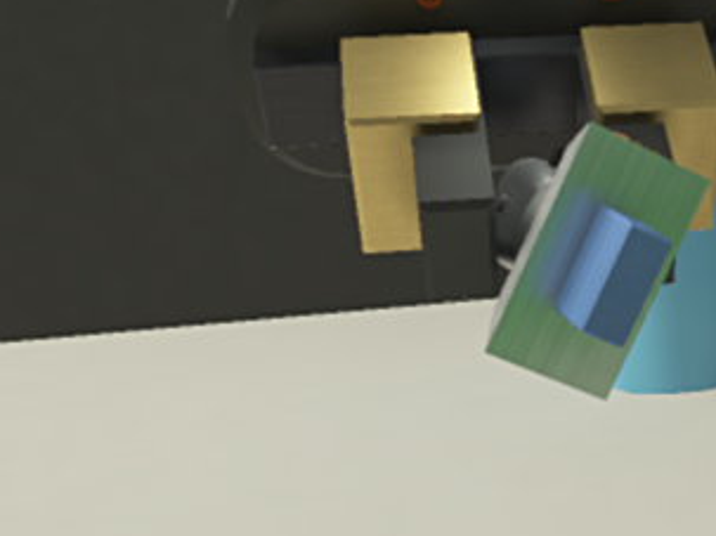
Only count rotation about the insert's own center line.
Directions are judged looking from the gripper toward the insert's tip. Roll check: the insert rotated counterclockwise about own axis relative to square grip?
yes
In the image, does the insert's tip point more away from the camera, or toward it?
toward
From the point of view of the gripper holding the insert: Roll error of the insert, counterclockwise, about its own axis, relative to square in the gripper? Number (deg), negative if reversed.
29.5
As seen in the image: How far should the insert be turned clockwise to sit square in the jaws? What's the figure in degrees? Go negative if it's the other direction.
-29.5
